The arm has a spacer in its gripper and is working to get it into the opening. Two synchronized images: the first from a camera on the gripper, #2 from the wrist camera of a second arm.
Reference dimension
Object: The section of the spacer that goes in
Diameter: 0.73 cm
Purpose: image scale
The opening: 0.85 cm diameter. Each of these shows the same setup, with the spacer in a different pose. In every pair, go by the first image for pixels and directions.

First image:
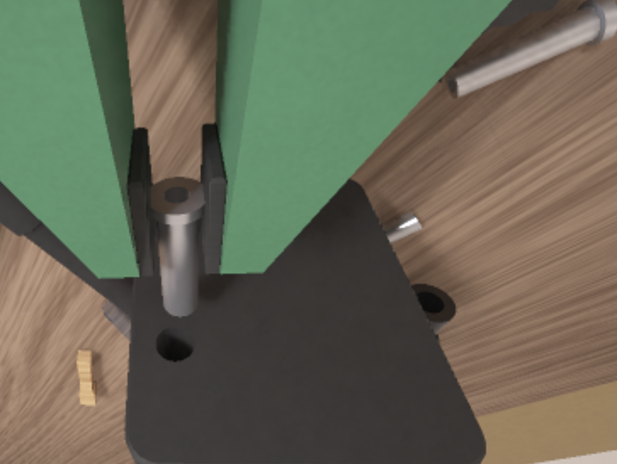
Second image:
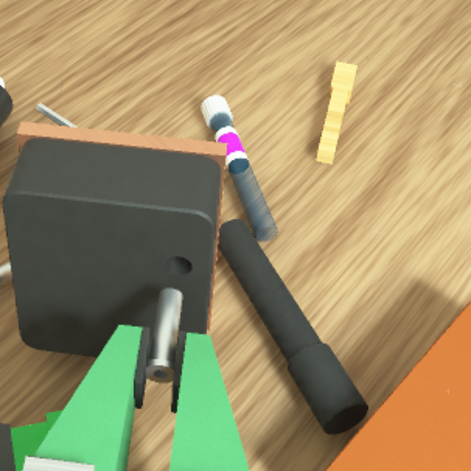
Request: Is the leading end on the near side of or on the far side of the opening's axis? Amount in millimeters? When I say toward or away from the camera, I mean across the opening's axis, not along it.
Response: Far side, 6 mm
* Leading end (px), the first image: (180, 302)

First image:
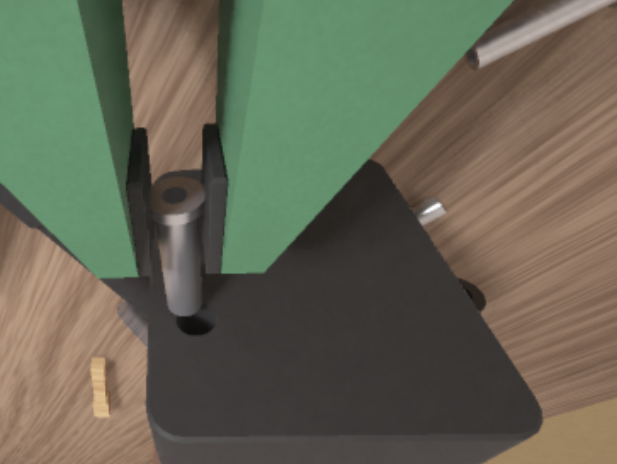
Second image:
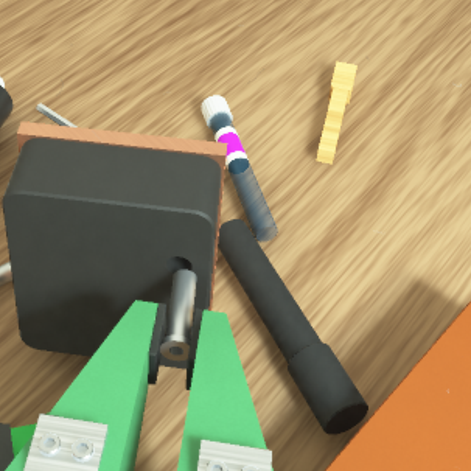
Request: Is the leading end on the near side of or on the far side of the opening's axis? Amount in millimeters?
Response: Far side, 3 mm
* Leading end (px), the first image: (184, 302)
